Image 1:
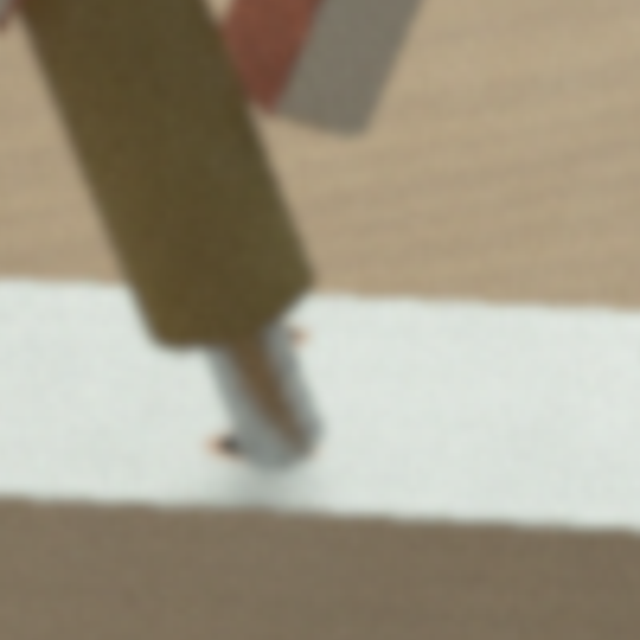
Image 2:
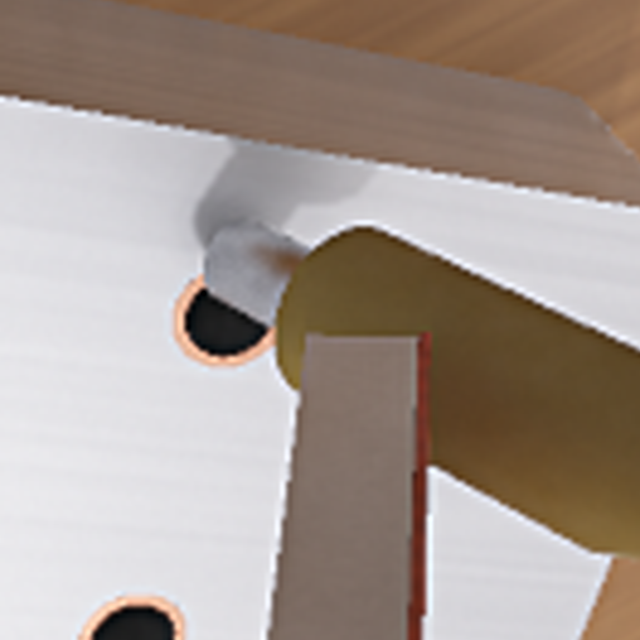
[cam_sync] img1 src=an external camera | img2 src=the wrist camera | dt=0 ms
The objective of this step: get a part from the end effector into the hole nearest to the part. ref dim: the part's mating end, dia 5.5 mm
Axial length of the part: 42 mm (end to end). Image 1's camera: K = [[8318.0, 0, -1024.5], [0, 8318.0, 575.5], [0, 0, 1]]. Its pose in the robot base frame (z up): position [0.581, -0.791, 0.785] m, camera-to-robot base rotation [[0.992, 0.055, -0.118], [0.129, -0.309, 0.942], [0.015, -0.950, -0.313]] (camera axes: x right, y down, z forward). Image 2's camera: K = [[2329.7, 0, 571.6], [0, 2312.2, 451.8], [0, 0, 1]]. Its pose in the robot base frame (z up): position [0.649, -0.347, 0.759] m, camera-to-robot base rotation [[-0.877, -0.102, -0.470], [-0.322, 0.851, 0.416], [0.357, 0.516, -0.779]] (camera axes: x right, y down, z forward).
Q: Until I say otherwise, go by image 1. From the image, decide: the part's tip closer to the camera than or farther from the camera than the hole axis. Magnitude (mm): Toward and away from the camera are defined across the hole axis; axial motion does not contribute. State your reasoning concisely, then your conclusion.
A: Image 1: tip at [289, 454], hole at [261, 448]
Image 2: tip at [229, 255], hole at [229, 316]
Let g be the gap along the axis, d the offset away from image 1's camera, and s the offset to the right in image 1
s ≈ 1.8 mm
In image 1 it looks -0.3 mm out along the axis: 0.96 g + 0.29 d = -0.3
In image 2 it looks 1.8 mm across the axis (right is positive): -0.66 d - 0.75 s = 1.8
Solving: g = 1.1 mm, d = -4.8 mm
So: Closer, 4.8 mm
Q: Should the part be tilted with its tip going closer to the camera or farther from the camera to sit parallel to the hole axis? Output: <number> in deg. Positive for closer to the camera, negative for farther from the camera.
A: 11
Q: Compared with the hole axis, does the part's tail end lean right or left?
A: Left
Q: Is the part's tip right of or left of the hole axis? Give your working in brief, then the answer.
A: Tip at [289, 454], hole at [261, 448]
Gap along the axis ≈ 1.1 mm
Pushed straight in, it lands at [288, 472]
Its miss has a component of 28.7 px right
Scale that way ≈ 16.18 px/mm
Offset = 28.7 / 16.18 = 1.8 mm
So: Right
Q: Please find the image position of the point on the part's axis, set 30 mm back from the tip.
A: [126, 41]
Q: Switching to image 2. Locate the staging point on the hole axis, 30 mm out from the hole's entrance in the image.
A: [363, 575]
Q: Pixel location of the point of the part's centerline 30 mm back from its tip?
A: [572, 428]
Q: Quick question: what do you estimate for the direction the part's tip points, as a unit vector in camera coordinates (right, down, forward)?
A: [-0.72, -0.37, 0.59]
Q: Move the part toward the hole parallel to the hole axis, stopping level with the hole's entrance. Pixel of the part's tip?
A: [225, 248]
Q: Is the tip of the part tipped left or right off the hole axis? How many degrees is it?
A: Left, 24°
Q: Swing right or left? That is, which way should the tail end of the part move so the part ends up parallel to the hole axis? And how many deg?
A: Left, 24°
